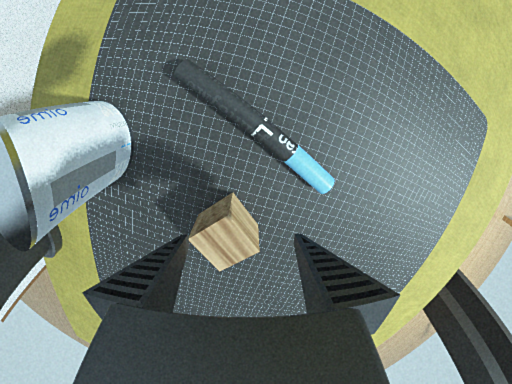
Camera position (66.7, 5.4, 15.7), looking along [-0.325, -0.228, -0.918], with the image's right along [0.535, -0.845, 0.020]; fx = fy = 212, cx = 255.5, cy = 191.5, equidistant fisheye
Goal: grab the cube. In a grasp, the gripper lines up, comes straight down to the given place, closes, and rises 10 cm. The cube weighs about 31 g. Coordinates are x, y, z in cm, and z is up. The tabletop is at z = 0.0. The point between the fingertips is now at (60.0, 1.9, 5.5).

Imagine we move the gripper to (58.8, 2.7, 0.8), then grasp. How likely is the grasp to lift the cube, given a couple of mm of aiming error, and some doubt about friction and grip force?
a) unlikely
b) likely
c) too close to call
c
